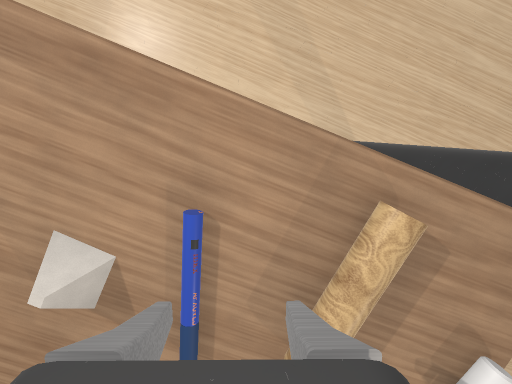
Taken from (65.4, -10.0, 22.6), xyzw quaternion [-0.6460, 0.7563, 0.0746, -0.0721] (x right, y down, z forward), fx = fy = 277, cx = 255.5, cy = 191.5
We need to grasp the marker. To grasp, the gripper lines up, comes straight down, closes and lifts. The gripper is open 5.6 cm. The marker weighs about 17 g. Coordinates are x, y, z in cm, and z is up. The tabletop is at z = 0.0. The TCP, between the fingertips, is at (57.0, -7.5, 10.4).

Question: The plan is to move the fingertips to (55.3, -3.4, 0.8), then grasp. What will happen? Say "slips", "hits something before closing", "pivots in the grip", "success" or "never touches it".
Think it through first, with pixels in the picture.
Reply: Open fingertips: (160, 265) and (226, 265)
Their height above the table: 0.8 cm
Way in: clear.
The fingers overlap it by 0.8 cm from their tips.
Width at the pads: 1.6 cm
Once gripped, the pads press on it about 5° from head-on.
Weight: about 17 g
Center of mass: (190, 290), 2.3 cm horizontally from the middle of where it's gripped
The pads can hold that.
Answer: success

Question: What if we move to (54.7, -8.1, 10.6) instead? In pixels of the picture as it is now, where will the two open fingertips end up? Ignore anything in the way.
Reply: (193, 354) and (304, 353)

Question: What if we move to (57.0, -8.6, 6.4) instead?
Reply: (207, 269) and (295, 269)
